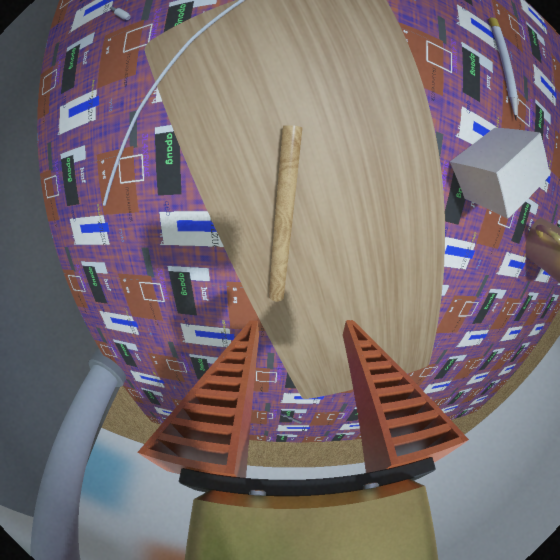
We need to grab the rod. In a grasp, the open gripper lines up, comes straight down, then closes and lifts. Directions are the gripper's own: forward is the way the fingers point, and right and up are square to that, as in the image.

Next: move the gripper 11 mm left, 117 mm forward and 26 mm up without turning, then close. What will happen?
It's held firmly, and lifts cleanly.

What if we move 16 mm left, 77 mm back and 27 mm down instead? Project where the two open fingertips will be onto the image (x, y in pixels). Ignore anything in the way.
(215, 478) and (322, 482)

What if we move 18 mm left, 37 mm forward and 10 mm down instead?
(239, 301) and (307, 301)

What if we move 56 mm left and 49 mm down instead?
(188, 372) and (252, 378)

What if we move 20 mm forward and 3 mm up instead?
(261, 302) and (338, 302)
